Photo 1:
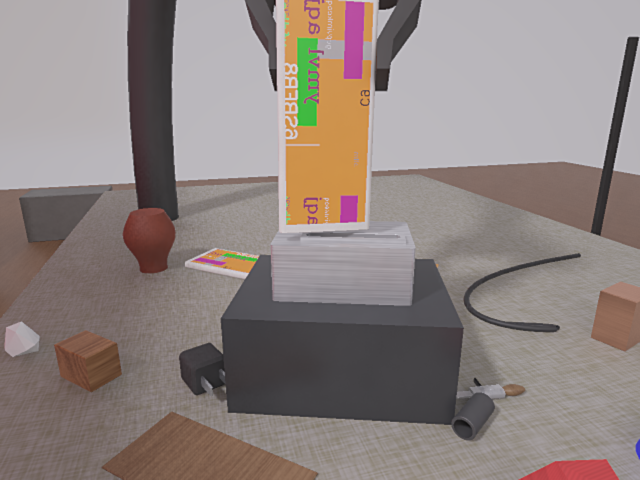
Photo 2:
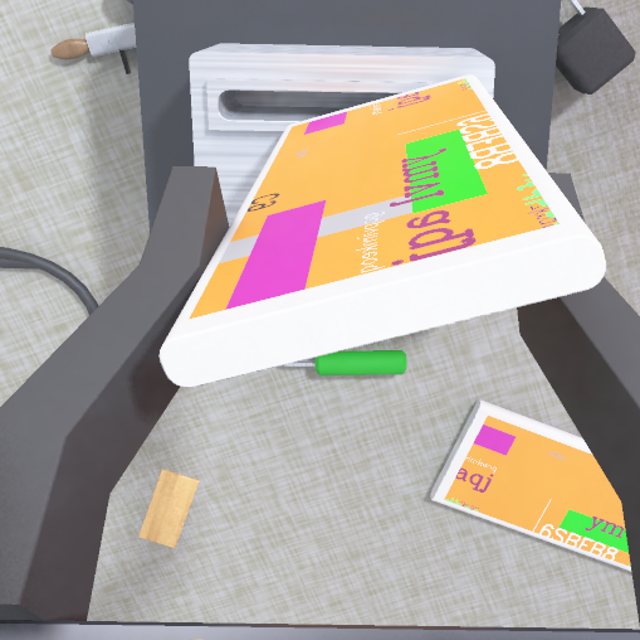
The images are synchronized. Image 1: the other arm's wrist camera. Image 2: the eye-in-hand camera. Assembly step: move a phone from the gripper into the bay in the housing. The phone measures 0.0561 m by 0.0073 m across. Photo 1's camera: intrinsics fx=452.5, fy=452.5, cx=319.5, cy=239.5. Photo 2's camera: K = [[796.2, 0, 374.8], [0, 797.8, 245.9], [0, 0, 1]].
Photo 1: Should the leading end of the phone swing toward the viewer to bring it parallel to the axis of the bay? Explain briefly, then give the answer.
If it were straight, the phone would be seen about 73° from end-on
It's seen about 76° from end-on
Its tail end leans 76 - 73 = 3° away from the viewer, so its leading end points toward the viewer
So: No
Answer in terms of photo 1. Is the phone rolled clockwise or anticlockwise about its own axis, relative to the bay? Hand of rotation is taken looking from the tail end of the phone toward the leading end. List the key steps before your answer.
Across its leading end, its midline runs from (279,232) to (368,228)
Matched to the bay, that would run from (279,228) to (370,231)
So it's rolled about 17° anticlockwise
So: Anticlockwise
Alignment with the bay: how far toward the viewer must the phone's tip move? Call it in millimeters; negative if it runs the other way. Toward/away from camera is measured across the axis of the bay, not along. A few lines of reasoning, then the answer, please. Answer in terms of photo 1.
Leading end at (324,230), bay at (353,235)
Gap along the axis ≈ 2.7 mm
Pushed straight in, it lands at (324,234)
Its miss has a component of 0.7 px away from the viewer
Scale that way ≈ 0.48 px/mm
Offset = 0.7 / 0.48 = 1.5 mm
So: 1.5
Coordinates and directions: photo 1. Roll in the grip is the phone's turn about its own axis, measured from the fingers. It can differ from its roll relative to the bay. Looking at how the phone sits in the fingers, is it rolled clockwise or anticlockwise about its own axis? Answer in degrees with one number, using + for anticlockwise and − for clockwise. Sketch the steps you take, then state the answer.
Across its leading end, its midline runs from (279,232) to (368,228)
Square in the fingers, that would run from (279,228) to (370,231)
So it's rolled about 17° anticlockwise
So: 17
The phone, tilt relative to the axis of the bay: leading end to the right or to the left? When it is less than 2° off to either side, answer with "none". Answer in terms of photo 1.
none
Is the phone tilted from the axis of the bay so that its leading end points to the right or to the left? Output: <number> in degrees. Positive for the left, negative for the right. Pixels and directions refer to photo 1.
1
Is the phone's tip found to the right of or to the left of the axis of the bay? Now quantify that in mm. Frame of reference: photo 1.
Left, 17.3 mm
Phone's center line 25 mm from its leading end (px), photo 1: (325,189)
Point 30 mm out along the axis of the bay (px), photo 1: (354,186)
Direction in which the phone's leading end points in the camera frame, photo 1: [-0.01, 0.96, 0.27]
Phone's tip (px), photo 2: (381,112)
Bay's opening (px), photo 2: (319,106)
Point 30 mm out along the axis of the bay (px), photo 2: (311,124)
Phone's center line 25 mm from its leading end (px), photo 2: (381,131)
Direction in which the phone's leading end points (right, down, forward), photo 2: [0.01, -0.34, 0.94]
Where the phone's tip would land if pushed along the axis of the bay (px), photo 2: (381,110)
